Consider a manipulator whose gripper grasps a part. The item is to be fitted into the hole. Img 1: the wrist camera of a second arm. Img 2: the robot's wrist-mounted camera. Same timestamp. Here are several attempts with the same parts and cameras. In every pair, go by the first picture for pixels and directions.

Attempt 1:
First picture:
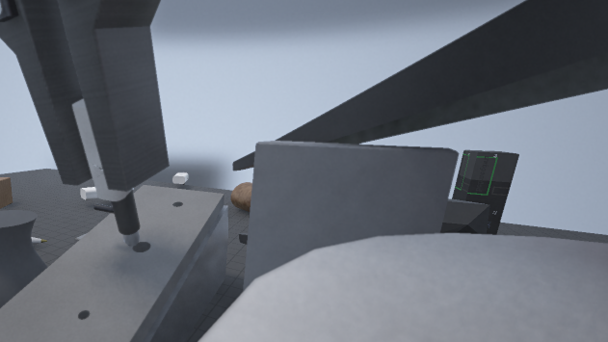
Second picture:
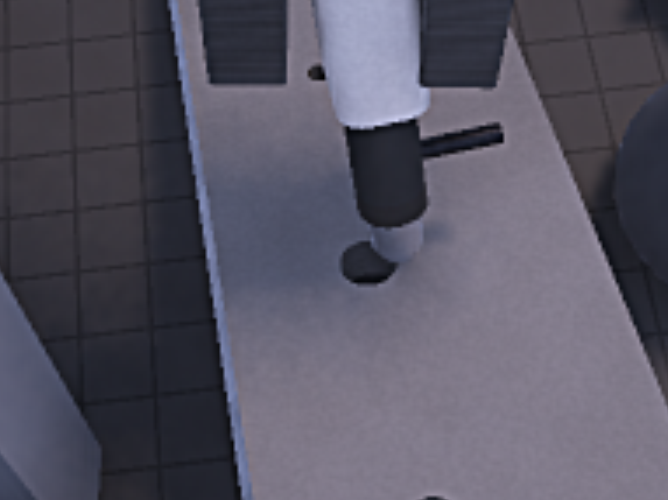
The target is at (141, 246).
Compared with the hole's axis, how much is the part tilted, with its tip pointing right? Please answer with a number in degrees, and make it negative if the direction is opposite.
2

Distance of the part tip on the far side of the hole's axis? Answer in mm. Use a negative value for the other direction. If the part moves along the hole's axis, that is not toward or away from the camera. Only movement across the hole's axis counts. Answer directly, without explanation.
2.3

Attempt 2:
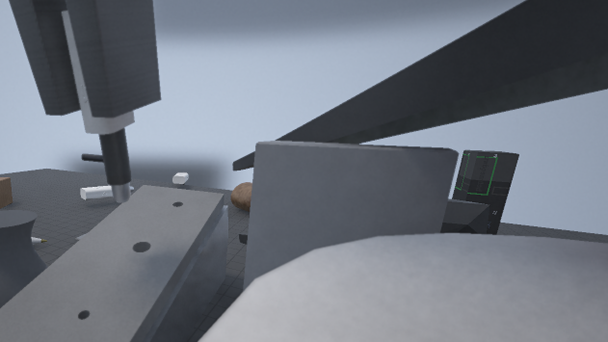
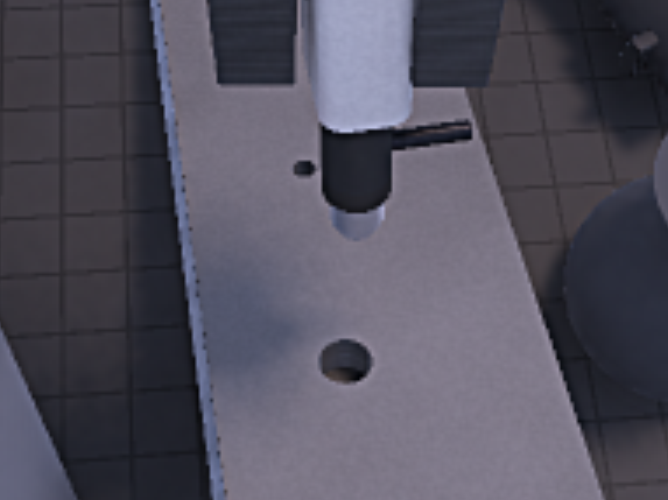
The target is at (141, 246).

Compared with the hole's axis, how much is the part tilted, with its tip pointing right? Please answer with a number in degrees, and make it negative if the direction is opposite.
-1

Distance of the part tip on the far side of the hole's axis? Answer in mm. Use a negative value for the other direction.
-2.0

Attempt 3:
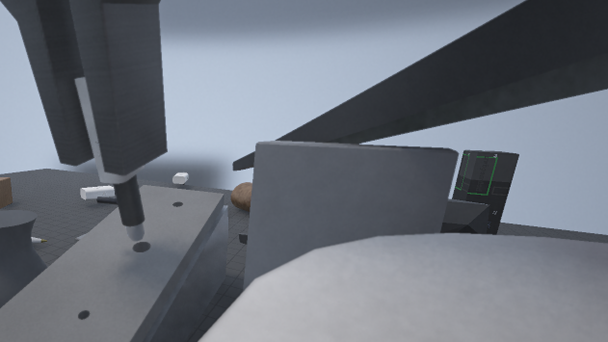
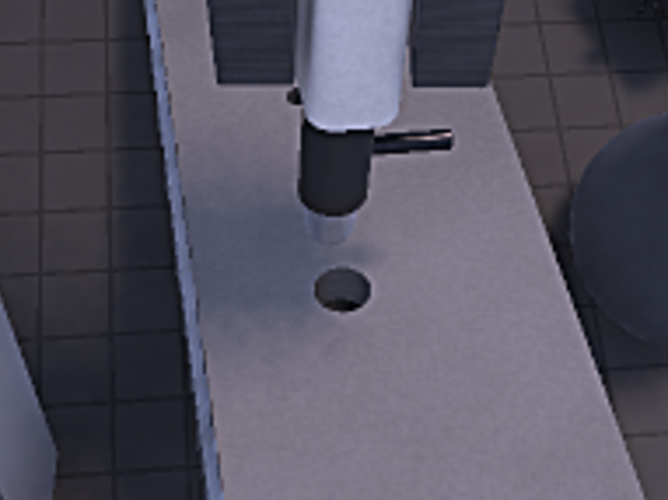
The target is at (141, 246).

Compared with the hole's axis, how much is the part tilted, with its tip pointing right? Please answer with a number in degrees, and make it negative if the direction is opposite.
2

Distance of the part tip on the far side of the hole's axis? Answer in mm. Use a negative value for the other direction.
-3.7

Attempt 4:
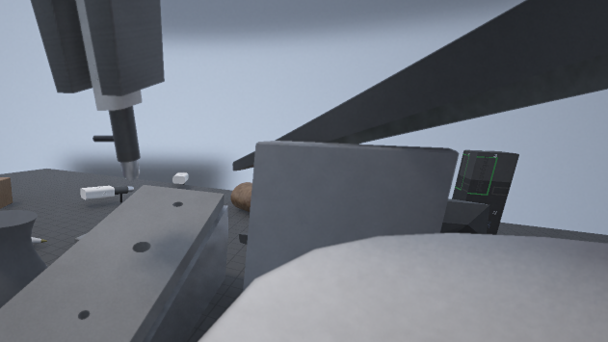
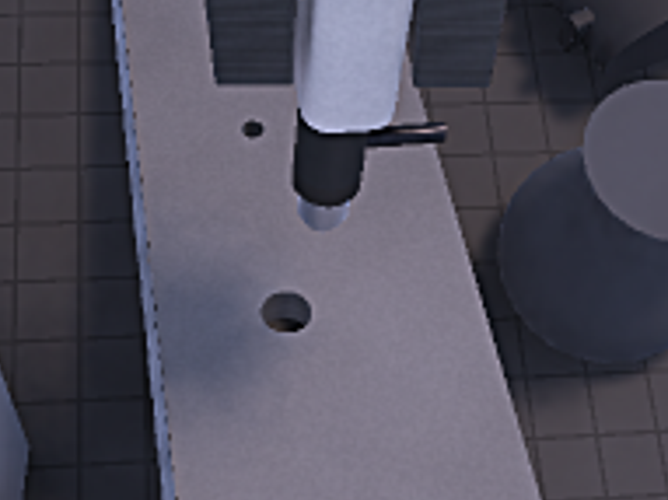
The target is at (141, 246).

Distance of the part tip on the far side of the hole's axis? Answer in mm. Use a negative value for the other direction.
6.1

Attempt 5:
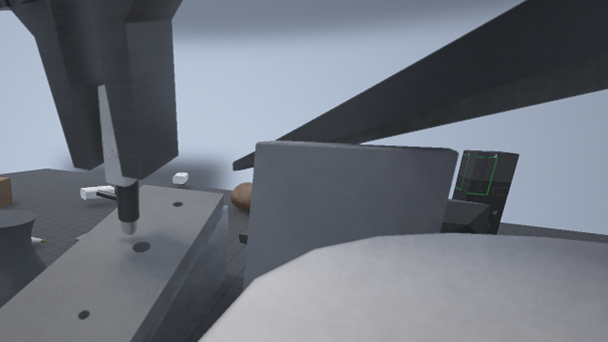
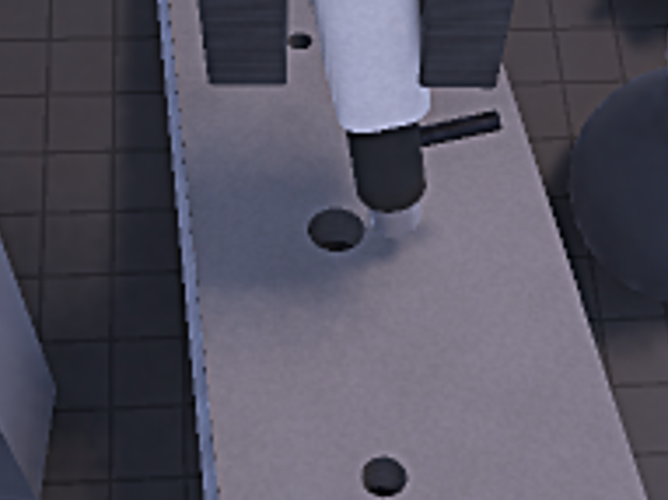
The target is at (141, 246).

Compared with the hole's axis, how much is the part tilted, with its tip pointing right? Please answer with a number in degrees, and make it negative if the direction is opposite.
-6

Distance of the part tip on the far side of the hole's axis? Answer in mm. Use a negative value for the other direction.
6.8

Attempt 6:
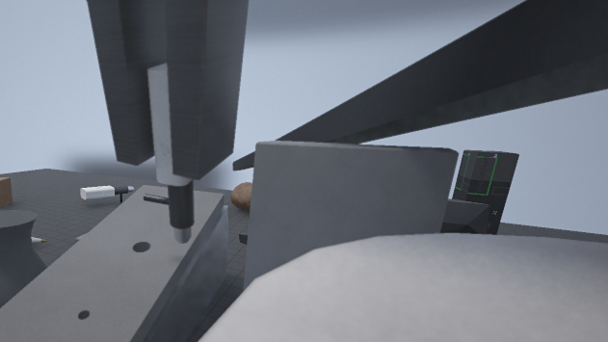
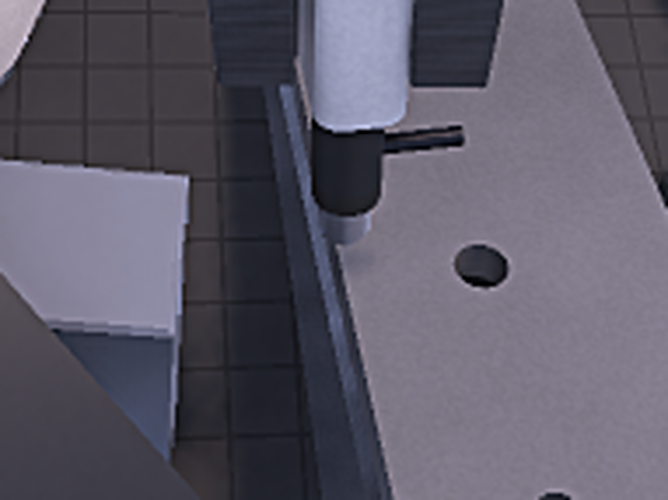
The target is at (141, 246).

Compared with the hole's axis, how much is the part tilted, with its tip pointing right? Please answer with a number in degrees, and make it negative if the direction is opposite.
-2

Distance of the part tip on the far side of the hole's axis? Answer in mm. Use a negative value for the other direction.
-10.1
